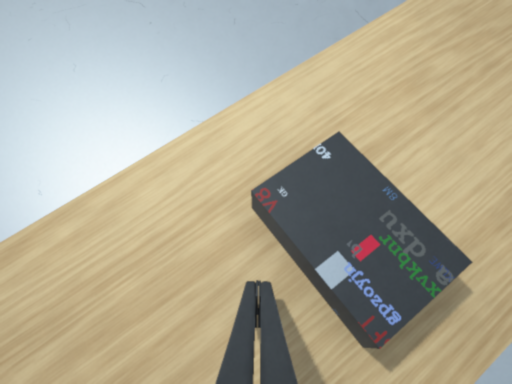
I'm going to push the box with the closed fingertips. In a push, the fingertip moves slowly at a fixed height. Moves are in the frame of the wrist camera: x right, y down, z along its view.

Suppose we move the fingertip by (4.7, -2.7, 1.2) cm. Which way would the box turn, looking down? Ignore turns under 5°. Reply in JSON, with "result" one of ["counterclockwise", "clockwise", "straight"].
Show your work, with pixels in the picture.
The push goes from (258, 295) to (340, 241).
In the picture, it goes mostly right.
The center of mass is at (349, 232).
The push's line passes through the center of mass.
Pushing right, through the center of mass, slides it with almost no turn.
Answer: {"result": "straight"}

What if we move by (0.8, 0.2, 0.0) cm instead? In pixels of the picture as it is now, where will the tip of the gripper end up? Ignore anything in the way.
(274, 298)

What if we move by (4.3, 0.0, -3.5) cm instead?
(358, 320)

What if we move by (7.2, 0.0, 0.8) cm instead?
(388, 290)

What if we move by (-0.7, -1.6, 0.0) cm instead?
(244, 264)
